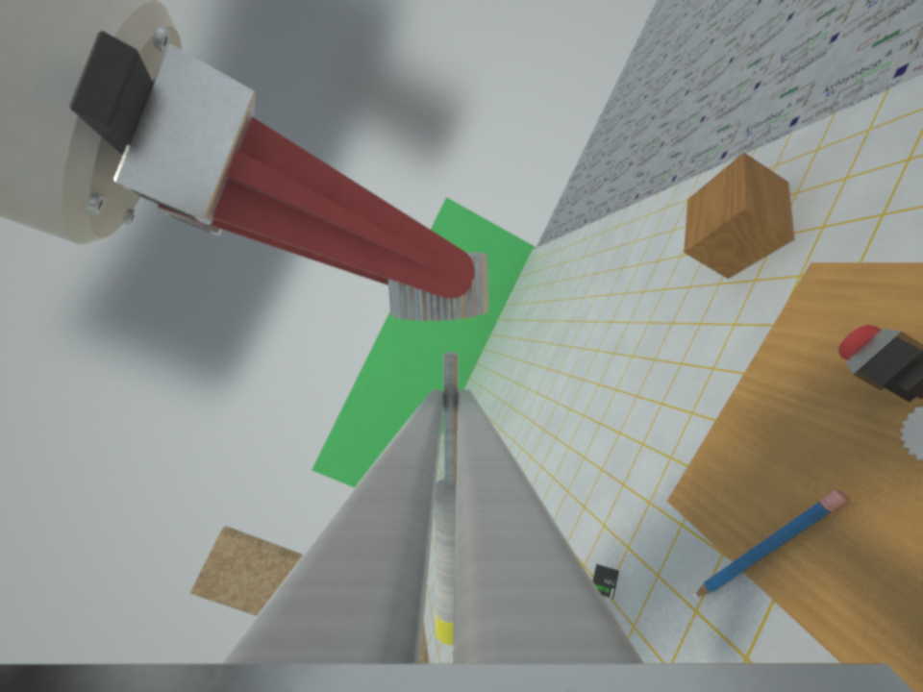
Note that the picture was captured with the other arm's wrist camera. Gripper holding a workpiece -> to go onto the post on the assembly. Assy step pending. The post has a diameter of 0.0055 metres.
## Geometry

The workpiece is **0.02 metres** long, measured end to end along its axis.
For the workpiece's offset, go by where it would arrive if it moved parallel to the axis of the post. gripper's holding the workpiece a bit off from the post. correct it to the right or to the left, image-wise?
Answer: to the right
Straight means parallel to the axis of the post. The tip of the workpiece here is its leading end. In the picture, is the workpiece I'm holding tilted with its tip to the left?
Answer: No
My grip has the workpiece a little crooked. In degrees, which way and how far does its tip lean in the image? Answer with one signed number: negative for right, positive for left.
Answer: -2°
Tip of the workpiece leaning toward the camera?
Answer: No
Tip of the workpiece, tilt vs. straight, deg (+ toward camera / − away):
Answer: -3°
